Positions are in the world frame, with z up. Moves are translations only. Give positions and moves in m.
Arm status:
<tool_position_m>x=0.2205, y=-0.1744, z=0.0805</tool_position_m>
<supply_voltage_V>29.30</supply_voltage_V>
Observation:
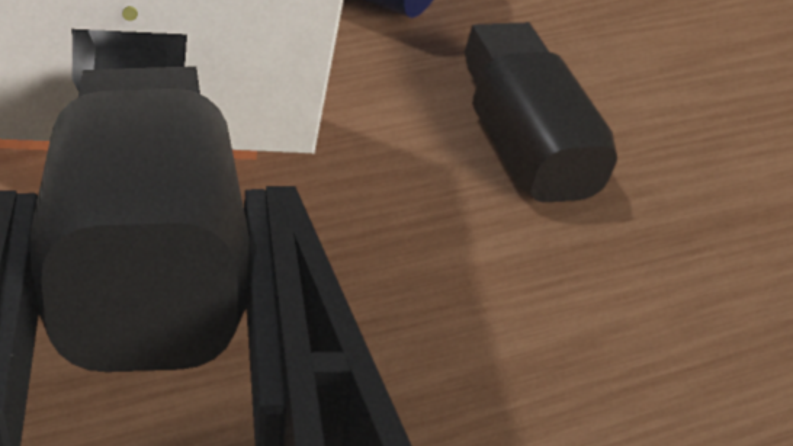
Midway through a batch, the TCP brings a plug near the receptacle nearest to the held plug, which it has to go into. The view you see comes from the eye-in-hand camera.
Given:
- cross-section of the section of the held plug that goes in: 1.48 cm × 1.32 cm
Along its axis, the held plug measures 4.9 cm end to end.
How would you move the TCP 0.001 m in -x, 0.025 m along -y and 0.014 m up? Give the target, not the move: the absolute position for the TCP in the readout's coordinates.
x=0.2195, y=-0.1994, z=0.0945
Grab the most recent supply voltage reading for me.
29.30 V
